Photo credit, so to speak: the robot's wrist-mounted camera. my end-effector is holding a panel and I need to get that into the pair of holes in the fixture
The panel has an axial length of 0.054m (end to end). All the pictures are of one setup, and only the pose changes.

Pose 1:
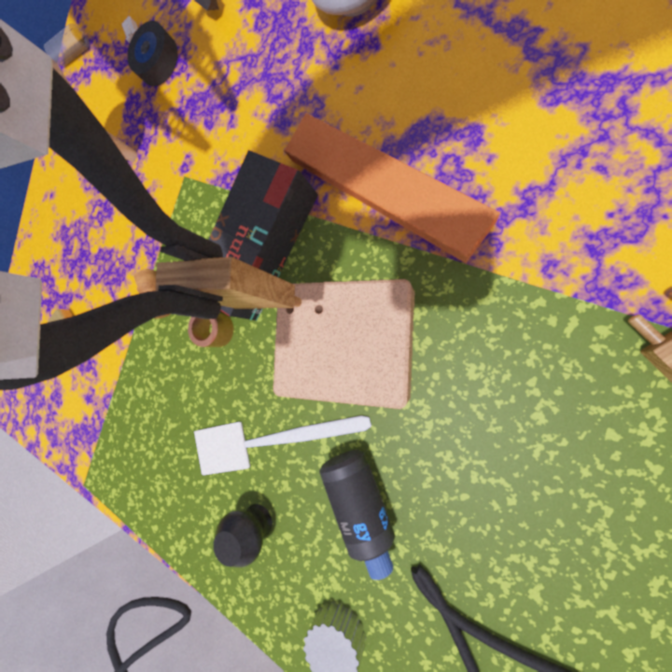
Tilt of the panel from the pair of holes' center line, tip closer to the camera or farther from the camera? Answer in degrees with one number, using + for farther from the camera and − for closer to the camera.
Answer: 0

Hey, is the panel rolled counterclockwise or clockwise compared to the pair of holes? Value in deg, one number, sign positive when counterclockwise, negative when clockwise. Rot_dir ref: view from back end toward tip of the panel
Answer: 0
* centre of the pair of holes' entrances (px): (304, 309)
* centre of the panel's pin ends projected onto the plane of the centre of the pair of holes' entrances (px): (304, 309)
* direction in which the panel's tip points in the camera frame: [0.33, 0.02, 0.94]

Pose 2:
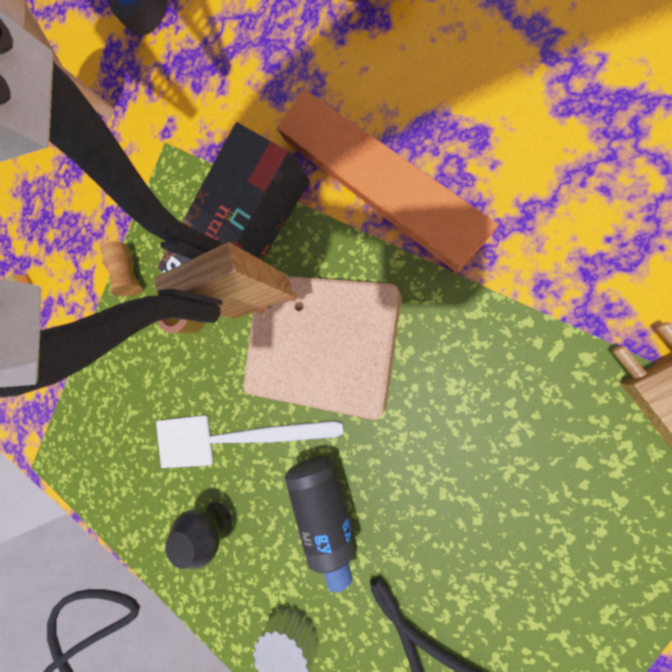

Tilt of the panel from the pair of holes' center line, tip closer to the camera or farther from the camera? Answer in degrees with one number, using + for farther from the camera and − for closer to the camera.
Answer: -1

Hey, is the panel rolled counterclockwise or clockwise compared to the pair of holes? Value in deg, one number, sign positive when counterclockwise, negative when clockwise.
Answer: 24
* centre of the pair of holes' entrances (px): (283, 304)
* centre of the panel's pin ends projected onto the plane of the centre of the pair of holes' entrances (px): (287, 306)
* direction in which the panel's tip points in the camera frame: [0.29, 0.03, 0.96]

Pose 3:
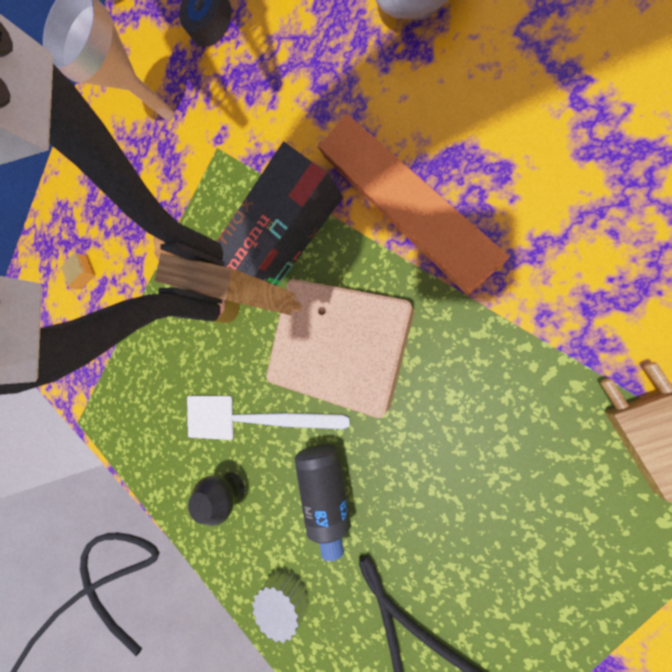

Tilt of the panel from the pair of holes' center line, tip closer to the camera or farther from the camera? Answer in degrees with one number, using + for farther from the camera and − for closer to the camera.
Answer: 0

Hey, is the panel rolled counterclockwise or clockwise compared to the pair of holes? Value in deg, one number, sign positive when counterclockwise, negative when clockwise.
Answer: -1
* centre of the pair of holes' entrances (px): (308, 308)
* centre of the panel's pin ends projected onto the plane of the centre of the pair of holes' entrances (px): (310, 311)
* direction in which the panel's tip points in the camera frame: [0.33, 0.02, 0.94]

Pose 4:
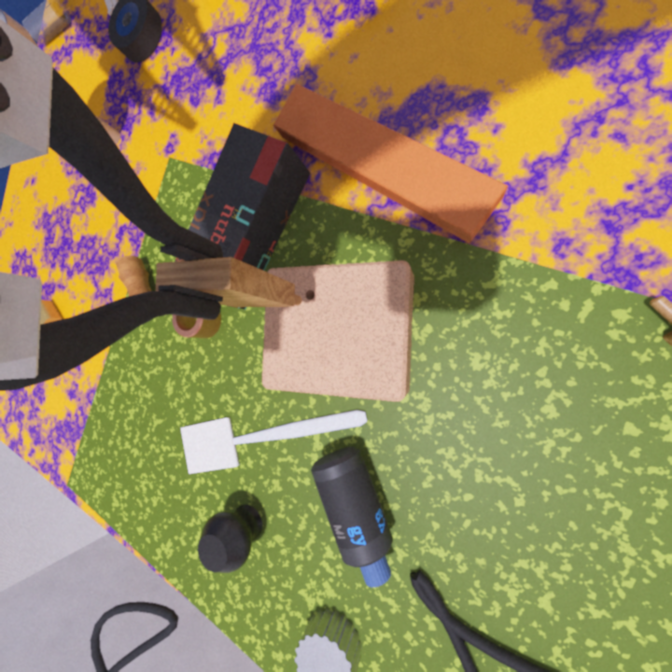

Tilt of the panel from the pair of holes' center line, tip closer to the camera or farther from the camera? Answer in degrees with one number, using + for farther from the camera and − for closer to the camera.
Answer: 0

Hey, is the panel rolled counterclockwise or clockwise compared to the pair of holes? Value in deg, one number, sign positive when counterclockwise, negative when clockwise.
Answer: 0
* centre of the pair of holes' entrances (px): (294, 295)
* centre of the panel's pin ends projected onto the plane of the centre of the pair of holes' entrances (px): (292, 304)
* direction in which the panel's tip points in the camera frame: [0.33, 0.01, 0.94]

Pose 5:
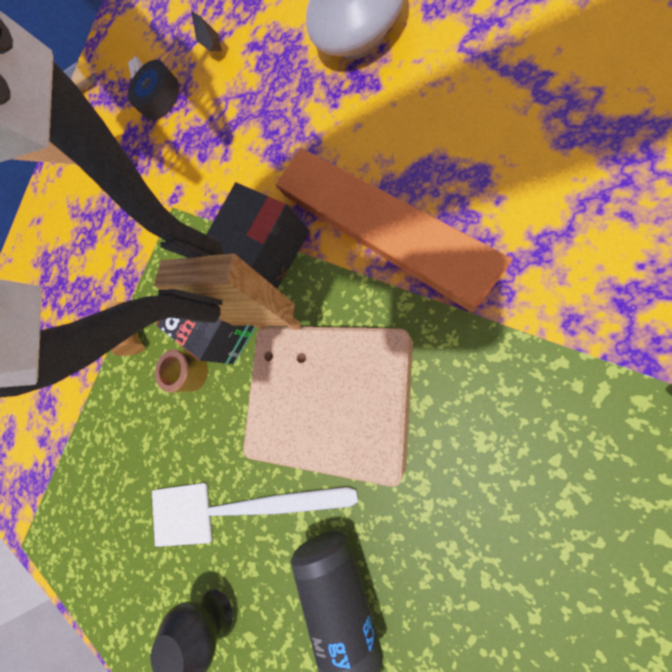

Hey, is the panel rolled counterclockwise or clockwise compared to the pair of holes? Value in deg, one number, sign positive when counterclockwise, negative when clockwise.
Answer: 0
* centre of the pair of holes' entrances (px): (284, 357)
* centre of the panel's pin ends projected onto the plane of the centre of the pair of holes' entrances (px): (284, 327)
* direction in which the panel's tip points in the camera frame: [0.32, 0.26, 0.91]

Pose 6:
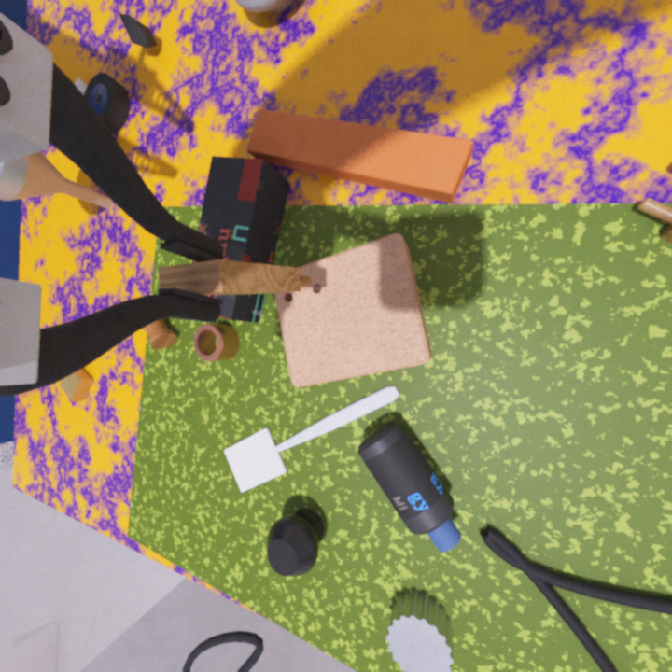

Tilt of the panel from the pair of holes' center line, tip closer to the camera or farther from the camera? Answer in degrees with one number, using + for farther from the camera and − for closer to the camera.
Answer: -4

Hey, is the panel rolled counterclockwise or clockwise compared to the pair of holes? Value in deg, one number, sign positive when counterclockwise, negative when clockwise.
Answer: -14
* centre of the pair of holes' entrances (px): (302, 293)
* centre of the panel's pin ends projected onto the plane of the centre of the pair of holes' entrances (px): (313, 289)
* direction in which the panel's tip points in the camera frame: [0.47, -0.17, 0.87]

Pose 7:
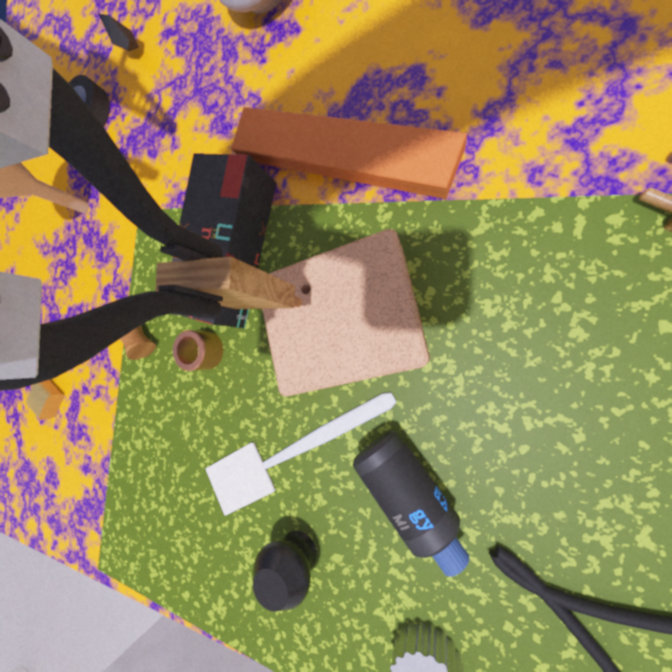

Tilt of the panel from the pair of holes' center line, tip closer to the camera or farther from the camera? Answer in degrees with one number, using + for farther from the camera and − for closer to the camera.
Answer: 0

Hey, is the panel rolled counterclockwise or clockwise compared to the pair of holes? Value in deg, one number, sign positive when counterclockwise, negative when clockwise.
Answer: -16
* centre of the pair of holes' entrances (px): (290, 294)
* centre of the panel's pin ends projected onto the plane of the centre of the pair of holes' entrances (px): (290, 305)
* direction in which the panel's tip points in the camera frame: [0.34, 0.03, 0.94]

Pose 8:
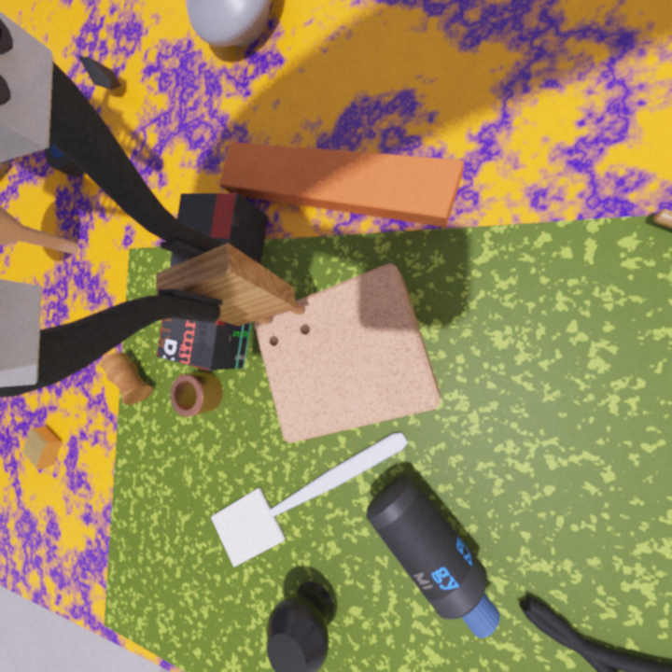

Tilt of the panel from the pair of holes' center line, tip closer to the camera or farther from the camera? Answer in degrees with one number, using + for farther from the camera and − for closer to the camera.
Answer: -3

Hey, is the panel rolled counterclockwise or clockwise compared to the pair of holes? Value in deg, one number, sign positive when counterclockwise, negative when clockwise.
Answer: -4
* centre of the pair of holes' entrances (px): (289, 335)
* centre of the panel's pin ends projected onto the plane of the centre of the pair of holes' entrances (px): (286, 316)
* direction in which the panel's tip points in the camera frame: [0.35, 0.15, 0.92]
